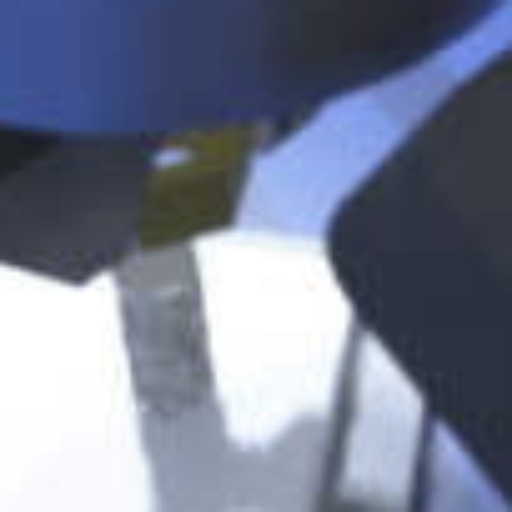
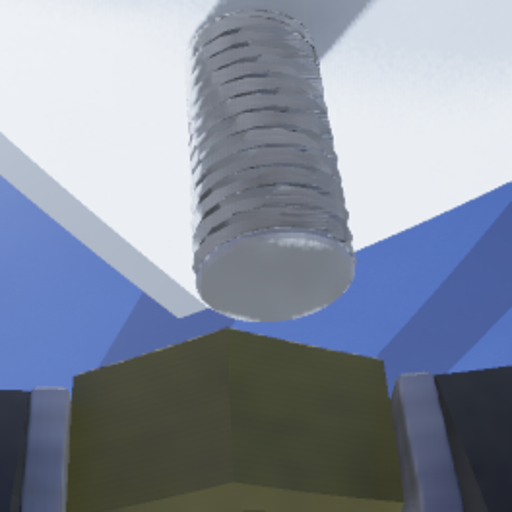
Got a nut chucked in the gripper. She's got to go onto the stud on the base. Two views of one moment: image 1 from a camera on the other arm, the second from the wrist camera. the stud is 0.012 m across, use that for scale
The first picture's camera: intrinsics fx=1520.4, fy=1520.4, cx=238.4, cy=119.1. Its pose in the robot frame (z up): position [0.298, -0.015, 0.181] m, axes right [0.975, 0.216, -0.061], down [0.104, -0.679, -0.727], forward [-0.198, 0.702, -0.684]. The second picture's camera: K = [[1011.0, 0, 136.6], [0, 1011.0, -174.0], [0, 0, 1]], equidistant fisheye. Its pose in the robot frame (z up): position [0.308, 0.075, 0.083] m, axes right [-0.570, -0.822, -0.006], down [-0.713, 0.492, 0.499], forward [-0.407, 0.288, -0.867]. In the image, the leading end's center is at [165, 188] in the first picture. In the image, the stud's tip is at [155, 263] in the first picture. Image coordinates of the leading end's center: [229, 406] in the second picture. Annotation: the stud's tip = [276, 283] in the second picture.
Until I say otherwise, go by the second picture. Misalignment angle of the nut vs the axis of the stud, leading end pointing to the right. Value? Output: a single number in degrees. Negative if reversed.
1
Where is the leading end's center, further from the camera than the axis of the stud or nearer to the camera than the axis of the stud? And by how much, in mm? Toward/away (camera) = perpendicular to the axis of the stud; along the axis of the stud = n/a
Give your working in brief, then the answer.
The second picture: leading end at [229, 406], stud at [276, 283]
The first picture: leading end at [165, 188], stud at [155, 263]
Let g be the gap along the axis, d the offset away from the second picture's camera, and s the offset to the right in the second picture
s ≈ -3.9 mm
In the second picture it looks 8.2 mm out along the axis: 0.83 g + 0.56 d + 0.02 s = 8.2
In the first picture it looks 2.6 mm across the axis (right is positive): -0.66 d - 0.75 s = 2.6
Solving: g = 9.6 mm, d = 0.5 mm
Answer: further, 0.5 mm
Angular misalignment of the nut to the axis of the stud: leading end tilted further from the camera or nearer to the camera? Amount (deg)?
0°
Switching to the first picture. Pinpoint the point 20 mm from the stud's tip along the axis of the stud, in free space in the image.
[137, 146]
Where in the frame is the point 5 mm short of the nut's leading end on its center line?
[162, 158]
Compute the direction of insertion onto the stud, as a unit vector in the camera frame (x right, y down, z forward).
[0.06, 0.73, 0.68]
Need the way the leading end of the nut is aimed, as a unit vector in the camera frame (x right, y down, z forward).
[0.06, 0.74, 0.67]
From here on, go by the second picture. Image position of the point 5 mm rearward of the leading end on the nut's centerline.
[232, 473]
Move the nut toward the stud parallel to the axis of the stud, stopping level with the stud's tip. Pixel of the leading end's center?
[222, 291]
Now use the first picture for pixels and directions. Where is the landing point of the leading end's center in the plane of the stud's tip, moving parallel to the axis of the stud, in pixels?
[173, 242]
